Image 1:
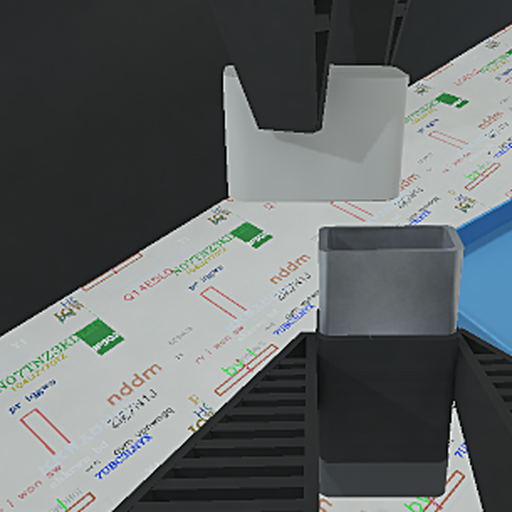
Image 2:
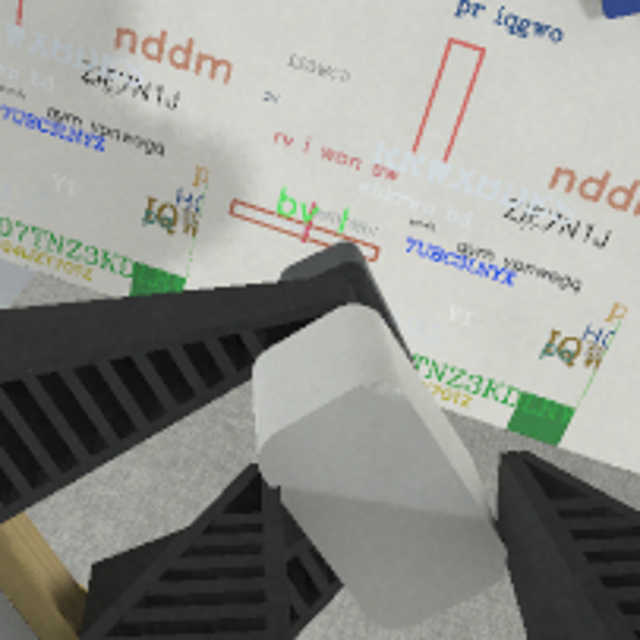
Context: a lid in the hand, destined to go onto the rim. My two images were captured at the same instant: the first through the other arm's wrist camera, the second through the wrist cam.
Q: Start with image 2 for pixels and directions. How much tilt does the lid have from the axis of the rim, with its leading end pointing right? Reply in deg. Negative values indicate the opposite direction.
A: -1
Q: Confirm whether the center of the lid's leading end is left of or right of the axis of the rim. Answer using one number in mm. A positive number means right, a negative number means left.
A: -0.5
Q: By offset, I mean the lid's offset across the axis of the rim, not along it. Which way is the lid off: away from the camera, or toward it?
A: toward
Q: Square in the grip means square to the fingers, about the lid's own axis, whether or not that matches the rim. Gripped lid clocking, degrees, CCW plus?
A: +30°
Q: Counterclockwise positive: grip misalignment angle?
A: +30°
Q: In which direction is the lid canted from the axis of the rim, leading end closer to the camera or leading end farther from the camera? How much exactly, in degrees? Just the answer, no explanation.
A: closer, 2°
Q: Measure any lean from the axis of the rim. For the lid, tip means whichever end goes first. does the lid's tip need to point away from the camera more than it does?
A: yes
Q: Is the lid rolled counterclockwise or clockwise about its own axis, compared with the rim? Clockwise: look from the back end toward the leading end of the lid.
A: counterclockwise
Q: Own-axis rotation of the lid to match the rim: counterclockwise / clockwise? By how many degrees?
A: clockwise, 6°
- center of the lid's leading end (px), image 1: (312, 187)
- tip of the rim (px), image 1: (388, 237)
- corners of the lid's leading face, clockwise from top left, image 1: (231, 175), (385, 174), (403, 201), (227, 203)
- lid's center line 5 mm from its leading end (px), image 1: (313, 157)
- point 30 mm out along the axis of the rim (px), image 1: (395, 39)
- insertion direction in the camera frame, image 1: [0.02, 0.89, 0.46]
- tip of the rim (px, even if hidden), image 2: (382, 483)
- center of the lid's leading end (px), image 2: (365, 422)
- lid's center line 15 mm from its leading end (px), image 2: (383, 496)
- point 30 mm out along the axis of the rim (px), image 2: (416, 639)
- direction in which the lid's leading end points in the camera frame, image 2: [-0.03, -0.49, 0.87]
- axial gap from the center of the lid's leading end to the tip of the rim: 7.8 mm
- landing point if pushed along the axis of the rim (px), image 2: (358, 391)
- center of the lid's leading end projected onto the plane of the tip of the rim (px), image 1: (313, 233)
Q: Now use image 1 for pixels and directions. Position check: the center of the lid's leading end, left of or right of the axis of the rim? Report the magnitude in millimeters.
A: left, 12.5 mm
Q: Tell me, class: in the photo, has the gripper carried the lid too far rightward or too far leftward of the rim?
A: It has carried it too far leftward.
